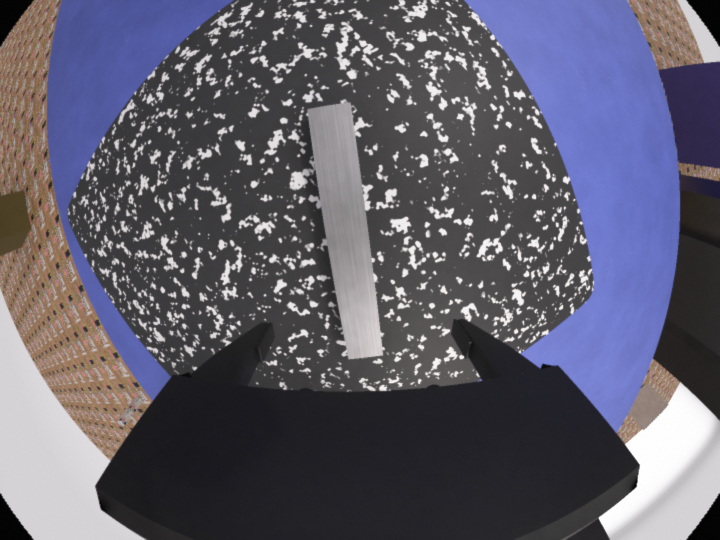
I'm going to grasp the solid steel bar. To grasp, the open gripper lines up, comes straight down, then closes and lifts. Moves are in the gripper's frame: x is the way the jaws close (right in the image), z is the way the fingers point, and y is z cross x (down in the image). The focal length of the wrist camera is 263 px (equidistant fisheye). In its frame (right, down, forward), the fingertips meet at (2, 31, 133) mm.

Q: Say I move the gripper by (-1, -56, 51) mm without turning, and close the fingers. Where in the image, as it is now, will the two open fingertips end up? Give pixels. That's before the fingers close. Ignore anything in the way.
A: (285, 211) and (431, 209)

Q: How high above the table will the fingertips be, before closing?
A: 14 mm

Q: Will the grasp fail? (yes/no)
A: no
